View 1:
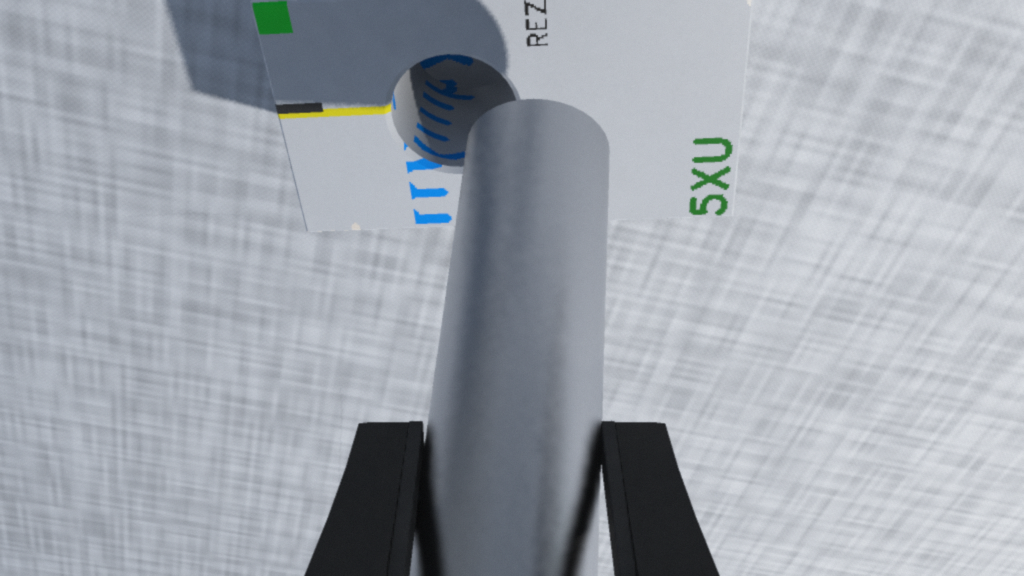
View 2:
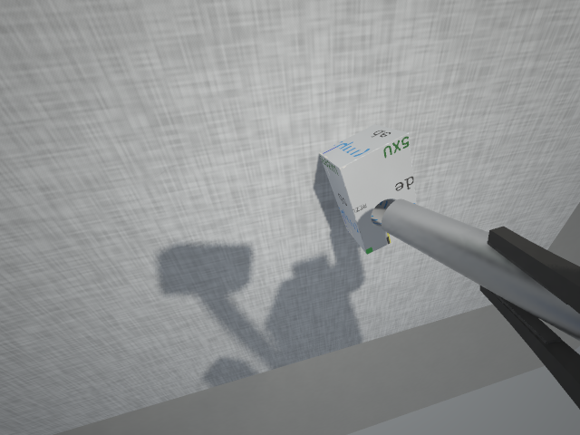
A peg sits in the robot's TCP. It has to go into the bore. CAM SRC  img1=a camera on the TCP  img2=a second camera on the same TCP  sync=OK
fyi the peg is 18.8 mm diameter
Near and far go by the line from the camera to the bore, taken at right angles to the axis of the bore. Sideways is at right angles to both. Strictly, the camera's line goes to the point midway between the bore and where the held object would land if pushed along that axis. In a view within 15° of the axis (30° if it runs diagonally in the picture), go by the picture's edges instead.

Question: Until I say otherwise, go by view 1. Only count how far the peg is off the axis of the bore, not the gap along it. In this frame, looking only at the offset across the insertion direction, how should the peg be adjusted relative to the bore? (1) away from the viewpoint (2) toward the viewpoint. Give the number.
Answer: 1

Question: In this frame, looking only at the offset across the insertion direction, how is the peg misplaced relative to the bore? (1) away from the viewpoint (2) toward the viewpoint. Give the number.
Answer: 2

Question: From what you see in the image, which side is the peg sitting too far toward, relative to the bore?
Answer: The right

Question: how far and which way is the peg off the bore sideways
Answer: 12.1 mm right

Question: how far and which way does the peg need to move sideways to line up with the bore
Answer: 12.1 mm left

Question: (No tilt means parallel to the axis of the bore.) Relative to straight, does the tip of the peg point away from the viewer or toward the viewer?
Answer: toward
